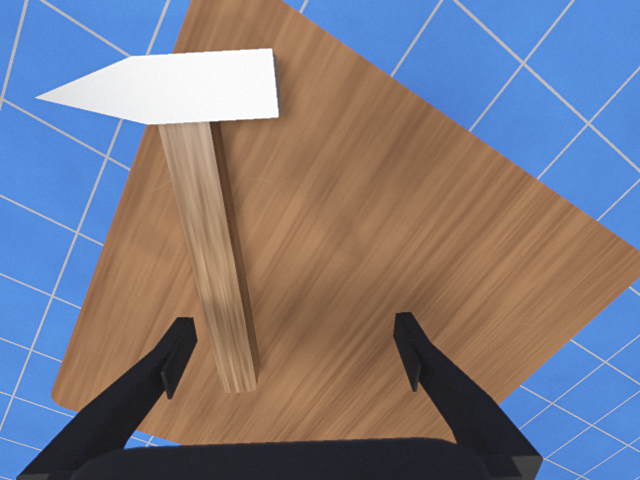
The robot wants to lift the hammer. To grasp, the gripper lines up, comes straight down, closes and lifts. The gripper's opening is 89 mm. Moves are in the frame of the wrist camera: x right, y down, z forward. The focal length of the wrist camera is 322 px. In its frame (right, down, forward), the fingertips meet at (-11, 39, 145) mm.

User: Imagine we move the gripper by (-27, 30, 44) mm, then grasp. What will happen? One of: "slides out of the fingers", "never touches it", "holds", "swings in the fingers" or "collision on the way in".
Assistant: swings in the fingers

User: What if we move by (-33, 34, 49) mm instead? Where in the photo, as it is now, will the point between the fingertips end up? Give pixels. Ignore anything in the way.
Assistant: (247, 360)
